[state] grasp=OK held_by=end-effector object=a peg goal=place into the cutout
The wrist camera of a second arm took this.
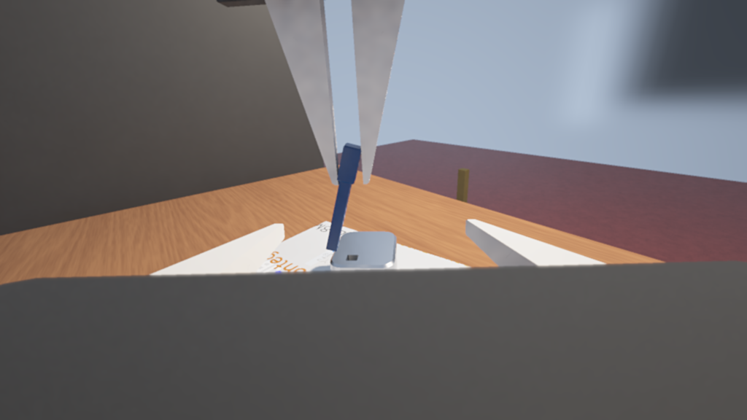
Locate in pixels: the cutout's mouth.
(352, 257)

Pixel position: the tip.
(331, 248)

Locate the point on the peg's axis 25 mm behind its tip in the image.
(338, 219)

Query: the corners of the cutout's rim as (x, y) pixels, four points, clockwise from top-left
(347, 254), (358, 254), (357, 260), (345, 260)

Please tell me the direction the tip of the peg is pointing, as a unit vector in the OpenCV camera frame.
[-0.23, 0.89, 0.38]

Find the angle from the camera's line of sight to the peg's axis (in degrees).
59°

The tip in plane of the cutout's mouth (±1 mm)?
no

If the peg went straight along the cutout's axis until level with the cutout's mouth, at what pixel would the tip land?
(333, 259)

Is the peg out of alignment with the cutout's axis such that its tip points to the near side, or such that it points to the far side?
far side

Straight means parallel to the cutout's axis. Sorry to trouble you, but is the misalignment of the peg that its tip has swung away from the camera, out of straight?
Yes

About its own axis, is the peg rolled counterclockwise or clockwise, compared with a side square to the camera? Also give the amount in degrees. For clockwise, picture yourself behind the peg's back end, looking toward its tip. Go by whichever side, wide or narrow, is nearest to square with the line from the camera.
Hard to tell from this view: somewhere between 18° clockwise and 24° counterclockwise. A closer look or another angle would help.

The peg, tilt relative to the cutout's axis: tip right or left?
left

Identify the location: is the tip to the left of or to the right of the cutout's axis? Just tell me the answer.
left

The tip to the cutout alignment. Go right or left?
right

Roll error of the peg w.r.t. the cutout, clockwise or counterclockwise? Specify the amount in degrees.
Can't tell exactly from this view: somewhere between 31° clockwise and 10° counterclockwise. I'd look again from closer, or from another side.
